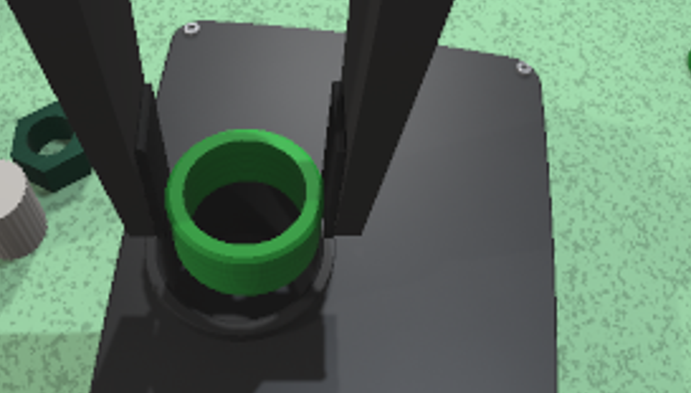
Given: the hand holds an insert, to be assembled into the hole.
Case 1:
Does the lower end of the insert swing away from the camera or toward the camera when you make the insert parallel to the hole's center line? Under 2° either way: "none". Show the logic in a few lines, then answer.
If it were straight, the insert would be seen about 29° from end-on
It's seen about 29° from end-on
Its upper end leans 29 - 29 = 0°
So: none

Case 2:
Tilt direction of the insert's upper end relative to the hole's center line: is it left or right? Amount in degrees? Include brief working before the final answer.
Lower end at (246,228)
10 mm back along its center line: (245,205)
If it were straight, that would be at (245,204)
The difference has a component of 0.0 px left
At about 4.95 px/mm, that's 0.0 / 4.95 = 0.0 mm
Its upper end leans asin(0.0 / 10) = 0° that way
So: 0°

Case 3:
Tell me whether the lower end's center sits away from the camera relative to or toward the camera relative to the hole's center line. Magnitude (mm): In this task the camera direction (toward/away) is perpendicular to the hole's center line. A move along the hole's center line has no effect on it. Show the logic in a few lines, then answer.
Lower end at (246,228), hole at (239,244)
Gap along the axis ≈ 8.0 mm
Pushed straight in, it lands at (247,246)
Its miss has a component of 1.9 px toward the camera
Scale that way ≈ 3.94 px/mm
Offset = 1.9 / 3.94 = 0.5 mm
So: Toward, 0.5 mm
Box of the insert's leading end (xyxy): [173, 167, 319, 295]
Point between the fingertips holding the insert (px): (245,206)
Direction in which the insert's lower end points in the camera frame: [0.00, 0.32, 0.95]
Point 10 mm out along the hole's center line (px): (237,222)
